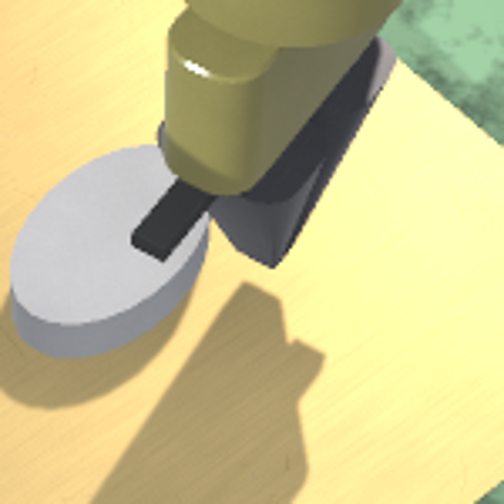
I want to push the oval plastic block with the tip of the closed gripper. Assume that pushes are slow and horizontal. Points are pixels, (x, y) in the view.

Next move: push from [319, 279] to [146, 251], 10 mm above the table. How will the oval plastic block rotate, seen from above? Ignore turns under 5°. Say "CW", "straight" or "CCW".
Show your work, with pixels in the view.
In the view, it goes mostly left.
The center of mass is at [111, 249]. Projected to the push's height, it's at [111, 244].
The push's line passes through the center of mass.
Pushing left, through the center of mass, slides it with almost no turn.
Answer: straight
